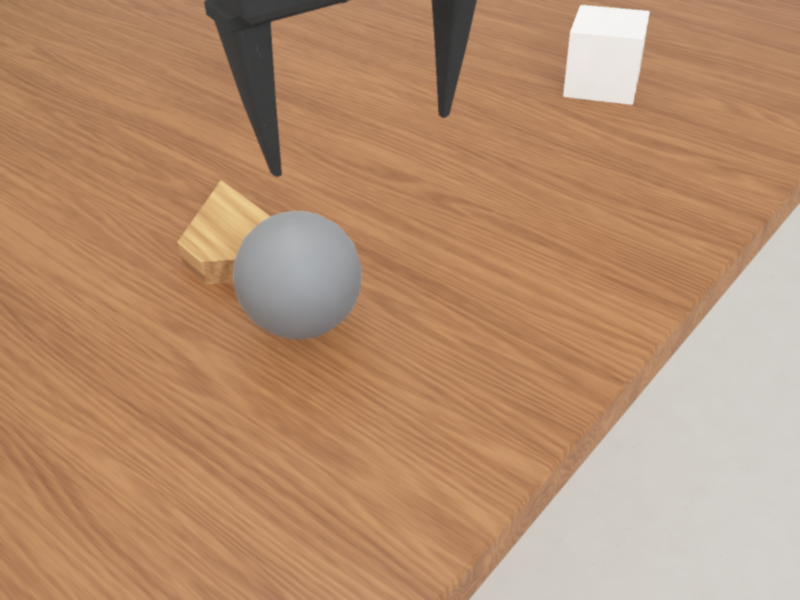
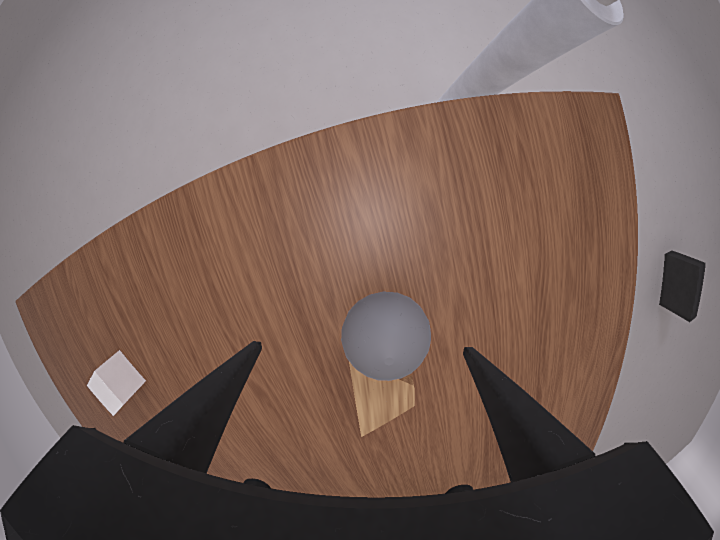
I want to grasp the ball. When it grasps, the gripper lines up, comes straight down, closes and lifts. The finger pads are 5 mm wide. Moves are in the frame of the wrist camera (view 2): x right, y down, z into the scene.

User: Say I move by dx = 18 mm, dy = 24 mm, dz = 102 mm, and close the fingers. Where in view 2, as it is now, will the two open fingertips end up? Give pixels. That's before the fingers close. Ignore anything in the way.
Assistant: (329, 342) and (439, 343)

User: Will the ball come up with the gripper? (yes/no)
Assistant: yes

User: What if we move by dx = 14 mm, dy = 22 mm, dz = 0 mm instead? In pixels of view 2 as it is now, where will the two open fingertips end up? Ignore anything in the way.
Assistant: (295, 395) and (487, 394)

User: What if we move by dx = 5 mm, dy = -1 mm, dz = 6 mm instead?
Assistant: (276, 340) and (468, 344)

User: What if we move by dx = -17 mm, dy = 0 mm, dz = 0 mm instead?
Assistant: (227, 342) and (425, 352)

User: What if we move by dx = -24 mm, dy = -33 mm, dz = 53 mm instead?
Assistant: (253, 268) and (394, 271)
